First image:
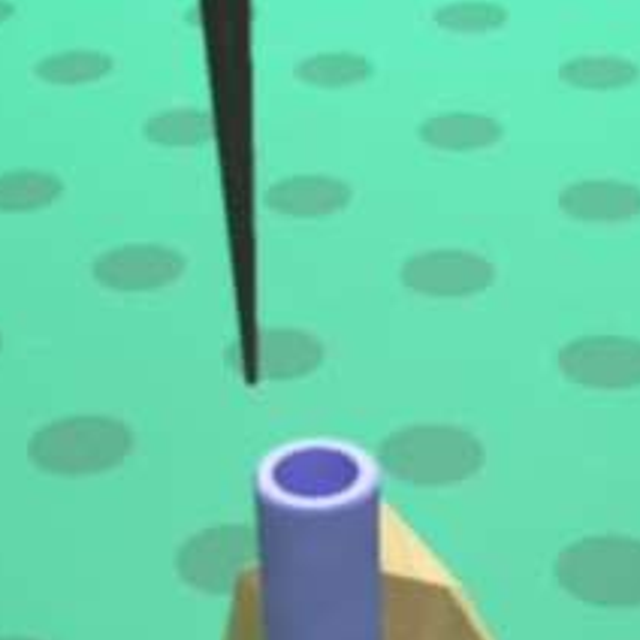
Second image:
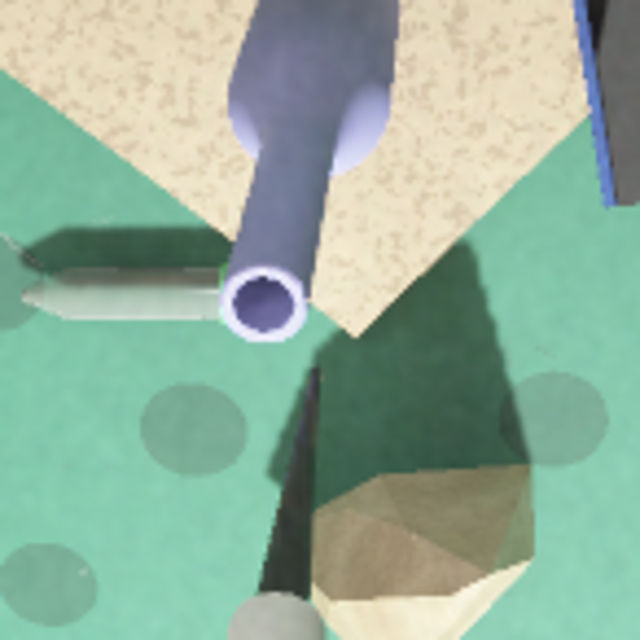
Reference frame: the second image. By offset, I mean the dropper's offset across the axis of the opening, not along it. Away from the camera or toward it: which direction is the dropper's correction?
Toward the camera.
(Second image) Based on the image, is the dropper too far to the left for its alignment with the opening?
No
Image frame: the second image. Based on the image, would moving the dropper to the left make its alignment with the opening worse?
No
